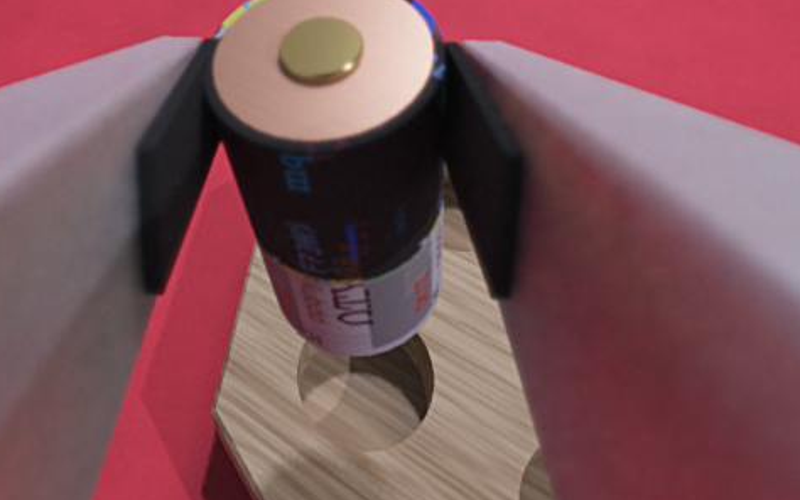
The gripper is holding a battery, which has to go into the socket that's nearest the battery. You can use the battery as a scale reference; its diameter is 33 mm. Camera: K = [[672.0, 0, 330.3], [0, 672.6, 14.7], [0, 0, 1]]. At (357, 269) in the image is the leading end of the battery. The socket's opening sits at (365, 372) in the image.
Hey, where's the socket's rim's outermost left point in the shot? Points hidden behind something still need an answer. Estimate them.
(297, 363)

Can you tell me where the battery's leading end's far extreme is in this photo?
(364, 195)

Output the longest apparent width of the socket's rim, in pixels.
147

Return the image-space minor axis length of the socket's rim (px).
136

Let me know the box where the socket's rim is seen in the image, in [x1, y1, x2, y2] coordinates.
[297, 305, 434, 451]

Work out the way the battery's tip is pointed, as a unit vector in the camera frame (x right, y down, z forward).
[0.10, 0.74, 0.67]

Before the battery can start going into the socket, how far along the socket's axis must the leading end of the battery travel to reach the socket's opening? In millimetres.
50.1 mm

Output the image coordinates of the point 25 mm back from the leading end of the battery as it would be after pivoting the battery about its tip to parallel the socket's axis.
(362, 198)

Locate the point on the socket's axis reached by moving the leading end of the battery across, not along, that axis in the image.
(376, 275)

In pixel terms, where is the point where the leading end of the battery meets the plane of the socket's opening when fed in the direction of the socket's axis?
(349, 367)

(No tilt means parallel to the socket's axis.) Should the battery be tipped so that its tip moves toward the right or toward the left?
Its tip should move toward the left.

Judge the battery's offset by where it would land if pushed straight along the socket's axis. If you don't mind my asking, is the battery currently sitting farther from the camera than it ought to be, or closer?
farther
